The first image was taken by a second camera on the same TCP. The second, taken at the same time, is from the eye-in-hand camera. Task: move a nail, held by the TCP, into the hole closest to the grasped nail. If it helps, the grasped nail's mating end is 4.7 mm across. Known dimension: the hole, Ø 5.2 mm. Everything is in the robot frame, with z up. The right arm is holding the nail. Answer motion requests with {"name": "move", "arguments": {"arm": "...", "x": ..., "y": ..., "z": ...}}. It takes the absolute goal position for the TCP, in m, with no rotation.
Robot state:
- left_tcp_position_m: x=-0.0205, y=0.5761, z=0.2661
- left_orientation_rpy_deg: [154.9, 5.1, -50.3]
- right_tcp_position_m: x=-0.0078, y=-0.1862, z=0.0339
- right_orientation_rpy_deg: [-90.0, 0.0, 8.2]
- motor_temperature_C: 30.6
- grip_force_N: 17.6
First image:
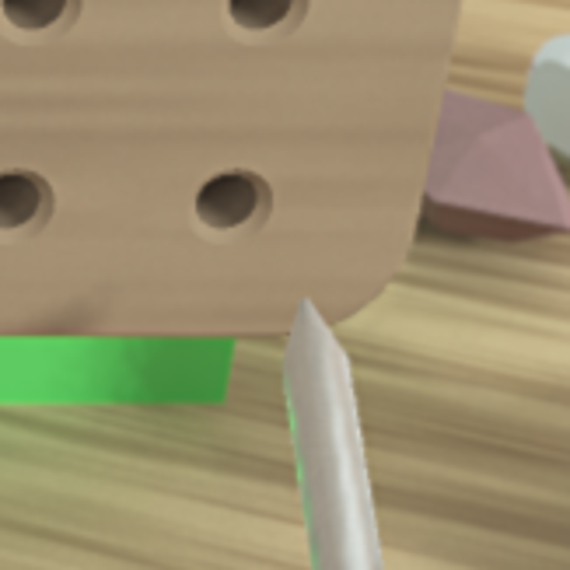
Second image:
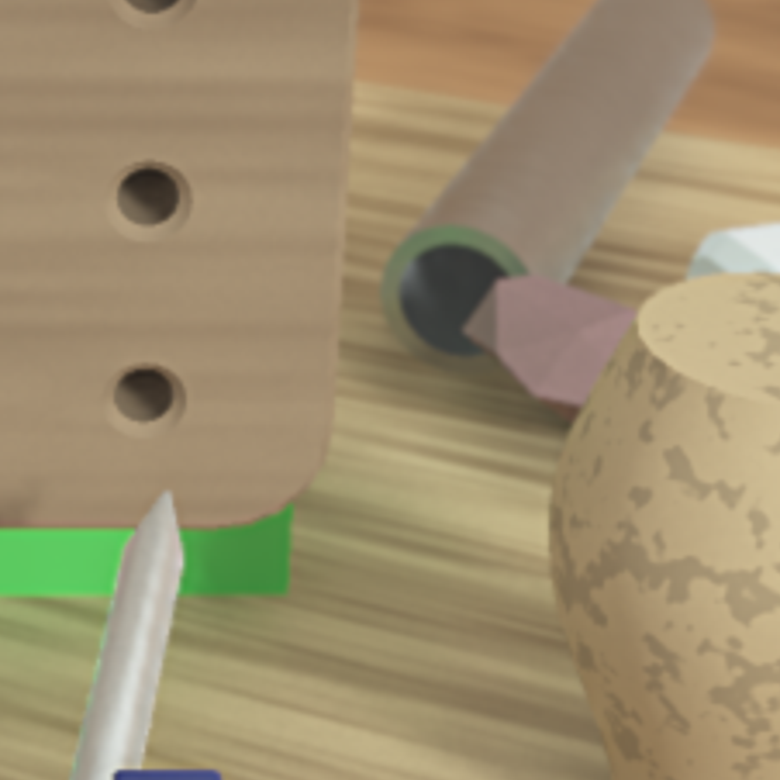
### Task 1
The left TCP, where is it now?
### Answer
x=-0.0205, y=0.5761, z=0.2661
